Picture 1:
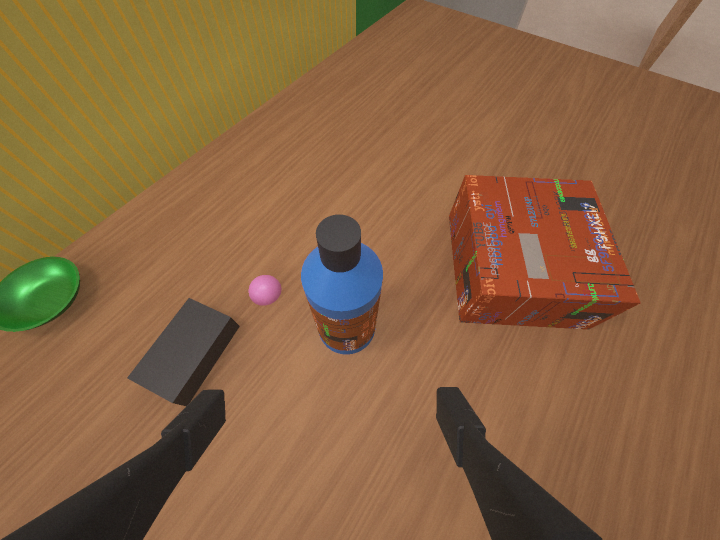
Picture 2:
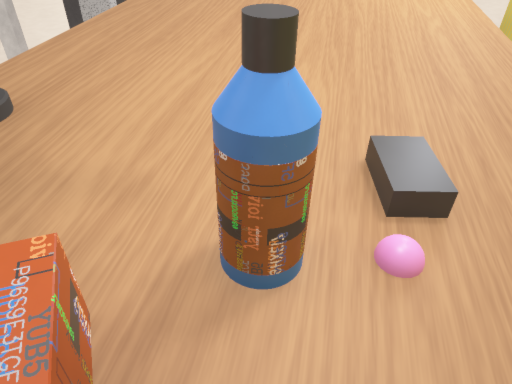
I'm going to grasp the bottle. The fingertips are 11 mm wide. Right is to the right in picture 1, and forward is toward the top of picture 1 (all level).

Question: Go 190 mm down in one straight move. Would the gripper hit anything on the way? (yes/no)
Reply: no
